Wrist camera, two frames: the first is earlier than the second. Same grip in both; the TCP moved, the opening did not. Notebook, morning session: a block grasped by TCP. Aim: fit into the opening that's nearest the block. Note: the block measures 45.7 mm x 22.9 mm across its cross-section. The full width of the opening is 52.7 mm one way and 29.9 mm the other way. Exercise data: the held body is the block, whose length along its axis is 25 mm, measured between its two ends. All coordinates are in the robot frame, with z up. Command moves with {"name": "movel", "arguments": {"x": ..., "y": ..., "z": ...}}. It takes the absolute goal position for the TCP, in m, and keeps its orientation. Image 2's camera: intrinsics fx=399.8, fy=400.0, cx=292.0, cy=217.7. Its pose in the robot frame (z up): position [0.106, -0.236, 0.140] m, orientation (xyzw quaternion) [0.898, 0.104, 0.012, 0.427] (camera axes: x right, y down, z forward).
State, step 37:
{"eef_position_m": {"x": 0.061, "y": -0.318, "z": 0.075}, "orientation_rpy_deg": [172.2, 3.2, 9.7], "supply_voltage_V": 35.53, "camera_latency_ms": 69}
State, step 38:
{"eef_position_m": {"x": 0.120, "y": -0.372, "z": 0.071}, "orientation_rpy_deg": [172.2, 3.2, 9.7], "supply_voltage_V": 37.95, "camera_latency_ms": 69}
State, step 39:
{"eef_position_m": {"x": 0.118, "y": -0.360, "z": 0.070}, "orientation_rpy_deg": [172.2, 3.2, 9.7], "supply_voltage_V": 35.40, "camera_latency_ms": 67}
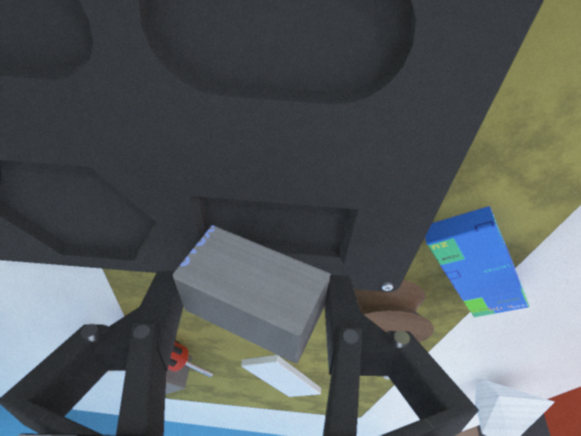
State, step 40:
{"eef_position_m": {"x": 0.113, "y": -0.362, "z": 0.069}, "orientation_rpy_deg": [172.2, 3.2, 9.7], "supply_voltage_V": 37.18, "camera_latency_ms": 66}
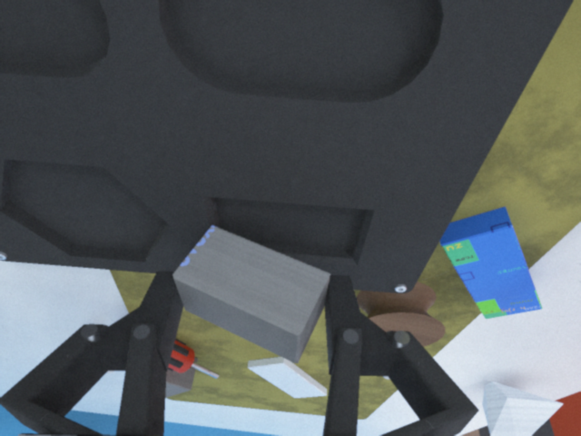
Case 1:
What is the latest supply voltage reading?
37.18 V

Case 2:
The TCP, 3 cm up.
{"name": "movel", "arguments": {"x": 0.113, "y": -0.362, "z": 0.099}}

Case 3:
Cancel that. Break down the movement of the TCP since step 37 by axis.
{"x": 0.052, "y": -0.044, "z": -0.006}
